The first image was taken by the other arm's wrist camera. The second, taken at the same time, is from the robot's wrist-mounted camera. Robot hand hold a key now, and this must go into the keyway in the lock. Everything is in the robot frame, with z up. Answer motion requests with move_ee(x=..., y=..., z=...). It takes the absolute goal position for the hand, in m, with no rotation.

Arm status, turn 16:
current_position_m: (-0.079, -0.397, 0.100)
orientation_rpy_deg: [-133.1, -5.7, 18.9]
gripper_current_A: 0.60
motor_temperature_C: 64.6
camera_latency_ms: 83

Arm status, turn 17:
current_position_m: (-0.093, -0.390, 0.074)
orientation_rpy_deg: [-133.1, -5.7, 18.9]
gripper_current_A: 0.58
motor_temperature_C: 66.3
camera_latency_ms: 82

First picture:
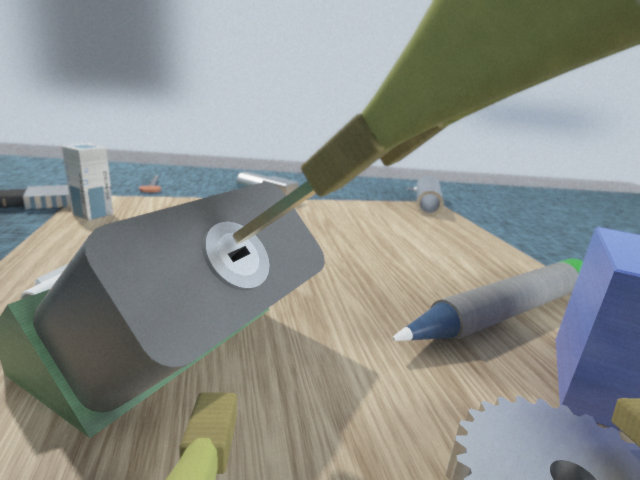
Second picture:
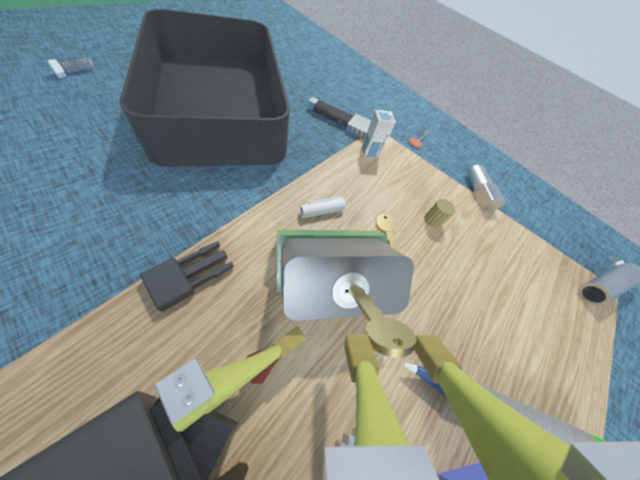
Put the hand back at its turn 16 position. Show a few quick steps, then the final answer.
Now at (-0.093, -0.390, 0.074)
Move by (0.014, -0.007, 0.026)
x: -0.093 + 0.014 = -0.079
y: -0.390 - 0.007 = -0.397
z: 0.074 + 0.026 = 0.100
=> move_ee(x=-0.079, y=-0.397, z=0.100)
